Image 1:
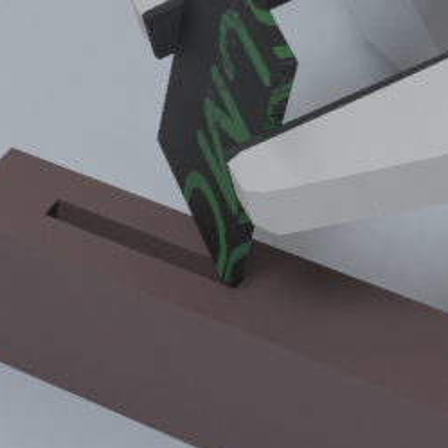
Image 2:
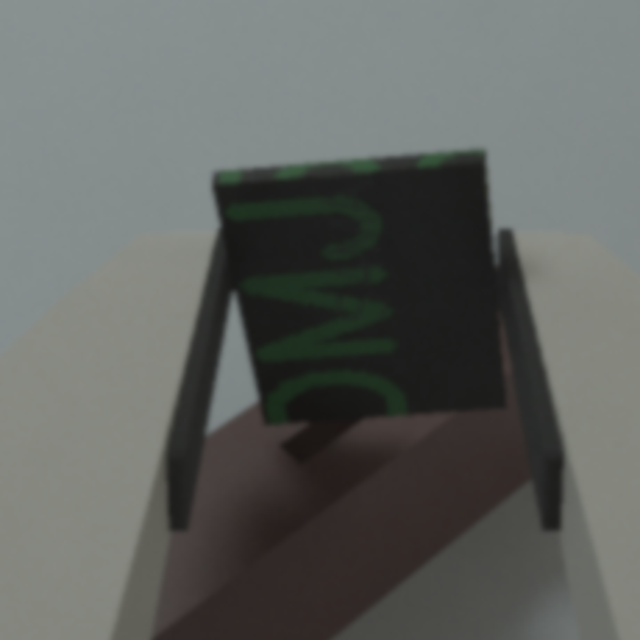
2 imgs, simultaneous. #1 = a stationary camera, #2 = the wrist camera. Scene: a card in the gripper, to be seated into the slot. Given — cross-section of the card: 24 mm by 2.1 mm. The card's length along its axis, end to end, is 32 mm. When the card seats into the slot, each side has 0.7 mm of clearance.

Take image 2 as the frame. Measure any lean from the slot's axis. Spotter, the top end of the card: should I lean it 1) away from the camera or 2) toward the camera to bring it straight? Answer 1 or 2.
1

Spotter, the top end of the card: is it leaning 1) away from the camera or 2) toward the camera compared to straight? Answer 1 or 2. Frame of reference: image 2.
2

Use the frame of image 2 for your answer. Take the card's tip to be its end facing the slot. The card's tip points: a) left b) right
b

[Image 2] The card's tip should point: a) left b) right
a

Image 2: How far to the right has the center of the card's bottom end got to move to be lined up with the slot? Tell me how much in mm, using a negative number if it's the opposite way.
0

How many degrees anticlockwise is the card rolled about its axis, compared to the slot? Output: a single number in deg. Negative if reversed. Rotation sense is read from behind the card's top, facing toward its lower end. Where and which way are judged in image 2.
-43

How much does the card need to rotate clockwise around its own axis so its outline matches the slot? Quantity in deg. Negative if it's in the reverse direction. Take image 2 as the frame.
-43

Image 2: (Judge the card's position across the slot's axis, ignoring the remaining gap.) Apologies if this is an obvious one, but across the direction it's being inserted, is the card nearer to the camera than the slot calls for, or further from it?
nearer

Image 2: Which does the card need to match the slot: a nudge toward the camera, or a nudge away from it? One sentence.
It needs a nudge away from the camera.
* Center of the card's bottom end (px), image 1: [197, 208]
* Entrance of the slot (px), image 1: [144, 242]
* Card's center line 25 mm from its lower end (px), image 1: [235, 40]
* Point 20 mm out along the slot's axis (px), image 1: [158, 103]
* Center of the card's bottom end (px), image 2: [385, 410]
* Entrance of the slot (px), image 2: [381, 389]
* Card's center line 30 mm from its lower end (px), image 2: [350, 183]
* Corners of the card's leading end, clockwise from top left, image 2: [265, 411], [505, 393], [507, 409], [264, 427]
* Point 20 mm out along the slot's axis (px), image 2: [382, 244]
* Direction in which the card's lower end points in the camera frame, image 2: [0.11, 0.78, 0.61]
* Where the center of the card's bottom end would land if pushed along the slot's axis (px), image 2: [384, 436]
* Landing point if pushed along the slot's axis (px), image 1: [193, 232]

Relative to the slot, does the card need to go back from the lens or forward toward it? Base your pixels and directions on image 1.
Forward toward the lens, 3 mm.

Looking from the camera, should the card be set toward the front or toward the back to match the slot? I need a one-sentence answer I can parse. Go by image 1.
It should be set toward the front.
